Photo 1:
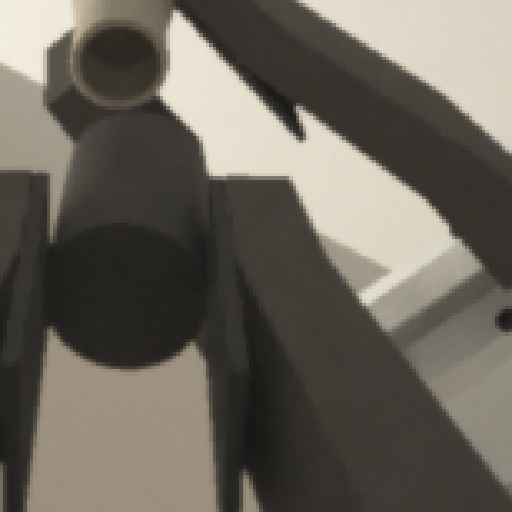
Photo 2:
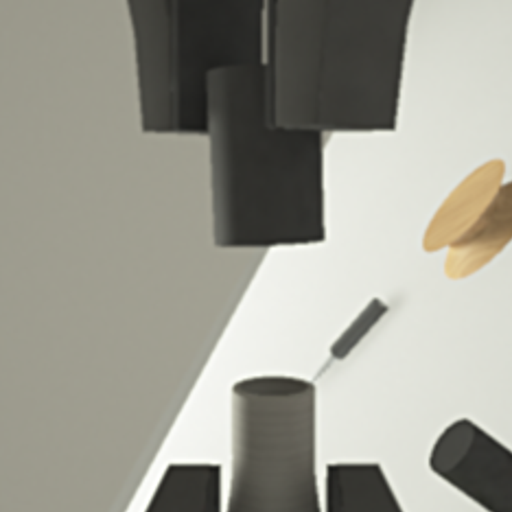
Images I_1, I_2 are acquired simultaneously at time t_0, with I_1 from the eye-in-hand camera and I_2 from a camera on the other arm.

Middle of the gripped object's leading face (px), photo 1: (137, 174)
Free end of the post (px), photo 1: (119, 64)
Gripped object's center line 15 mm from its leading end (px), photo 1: (131, 231)
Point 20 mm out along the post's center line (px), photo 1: (117, 119)
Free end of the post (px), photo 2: (273, 386)
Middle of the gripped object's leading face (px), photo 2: (270, 243)
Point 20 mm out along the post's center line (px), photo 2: (273, 281)
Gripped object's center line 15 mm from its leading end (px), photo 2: (266, 157)
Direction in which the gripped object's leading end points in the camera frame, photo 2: [0.04, 0.99, 0.11]
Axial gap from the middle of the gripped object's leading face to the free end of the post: 28 mm
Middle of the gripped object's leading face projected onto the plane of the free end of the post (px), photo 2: (270, 394)
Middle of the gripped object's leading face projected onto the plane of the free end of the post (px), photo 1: (138, 90)

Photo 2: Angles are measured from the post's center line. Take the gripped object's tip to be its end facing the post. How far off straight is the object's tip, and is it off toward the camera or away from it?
2.0°, toward the camera

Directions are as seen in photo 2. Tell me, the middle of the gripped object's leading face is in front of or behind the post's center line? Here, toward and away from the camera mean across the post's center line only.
In front

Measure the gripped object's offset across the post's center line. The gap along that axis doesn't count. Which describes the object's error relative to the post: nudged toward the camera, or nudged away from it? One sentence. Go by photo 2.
It's nudged toward the camera.

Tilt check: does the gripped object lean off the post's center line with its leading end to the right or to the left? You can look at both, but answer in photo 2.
Right

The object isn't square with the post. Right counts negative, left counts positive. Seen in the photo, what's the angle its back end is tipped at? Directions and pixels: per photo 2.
2.1°
